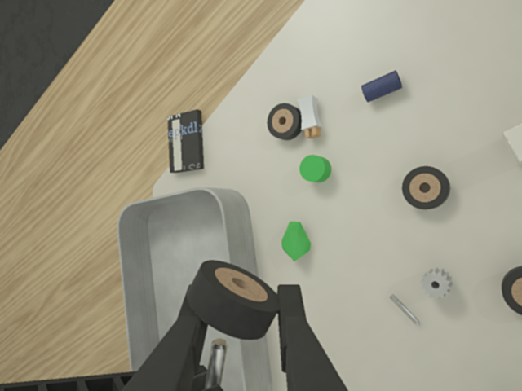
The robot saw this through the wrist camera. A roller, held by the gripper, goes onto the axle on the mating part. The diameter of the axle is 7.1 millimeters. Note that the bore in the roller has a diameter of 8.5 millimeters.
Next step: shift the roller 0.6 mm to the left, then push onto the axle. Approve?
Not yet. Tilt the roller's rear end 17 deg to the left and 6 deg nearer to the camera, pivoting on its leading end. Then make that move, and push it straight on.
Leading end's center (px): [226, 312]
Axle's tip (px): [220, 341]
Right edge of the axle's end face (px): [226, 342]
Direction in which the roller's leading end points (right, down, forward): [-0.45, 0.88, 0.13]
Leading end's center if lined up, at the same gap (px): [225, 311]
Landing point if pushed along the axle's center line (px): [221, 342]
